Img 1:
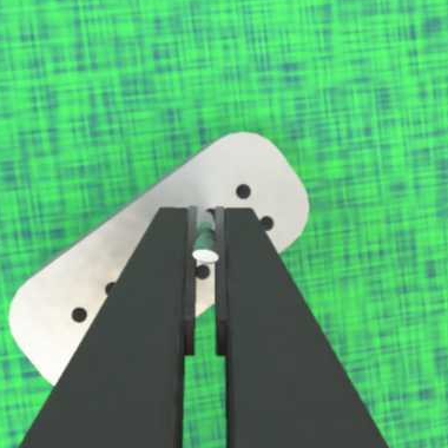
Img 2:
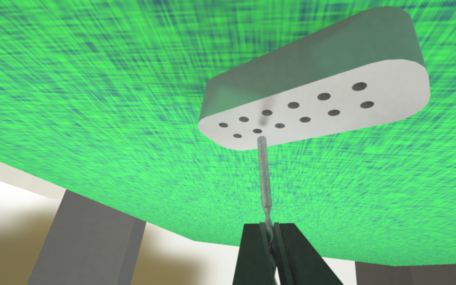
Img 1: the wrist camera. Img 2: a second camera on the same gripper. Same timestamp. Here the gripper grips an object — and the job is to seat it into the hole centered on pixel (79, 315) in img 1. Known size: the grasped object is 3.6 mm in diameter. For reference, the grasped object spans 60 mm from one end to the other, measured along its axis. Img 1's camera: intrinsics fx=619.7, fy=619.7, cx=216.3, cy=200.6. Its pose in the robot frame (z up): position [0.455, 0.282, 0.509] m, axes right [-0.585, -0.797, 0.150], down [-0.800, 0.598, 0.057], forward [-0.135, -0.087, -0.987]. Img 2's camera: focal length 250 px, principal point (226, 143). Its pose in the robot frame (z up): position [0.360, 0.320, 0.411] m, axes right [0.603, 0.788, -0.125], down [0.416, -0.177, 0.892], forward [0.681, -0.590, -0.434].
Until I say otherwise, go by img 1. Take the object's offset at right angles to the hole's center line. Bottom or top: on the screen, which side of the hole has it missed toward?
top
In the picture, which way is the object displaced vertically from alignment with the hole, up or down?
Up
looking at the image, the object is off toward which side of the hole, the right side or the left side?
the right side
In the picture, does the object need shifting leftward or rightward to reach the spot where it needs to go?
It needs shifting leftward.
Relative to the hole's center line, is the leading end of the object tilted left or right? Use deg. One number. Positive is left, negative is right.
-7.7
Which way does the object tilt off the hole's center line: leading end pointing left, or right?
Right
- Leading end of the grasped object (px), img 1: (205, 219)
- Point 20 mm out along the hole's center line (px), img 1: (72, 338)
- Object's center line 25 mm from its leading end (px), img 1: (205, 229)
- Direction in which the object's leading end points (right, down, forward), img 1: [-0.02, -0.06, 1.00]
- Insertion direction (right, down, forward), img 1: [-0.15, -0.06, 0.99]
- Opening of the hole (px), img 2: (367, 104)
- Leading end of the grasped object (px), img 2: (261, 137)
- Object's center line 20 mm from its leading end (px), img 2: (265, 188)
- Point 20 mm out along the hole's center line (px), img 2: (375, 166)
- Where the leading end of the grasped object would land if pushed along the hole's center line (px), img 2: (262, 130)
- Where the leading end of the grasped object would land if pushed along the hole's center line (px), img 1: (204, 217)
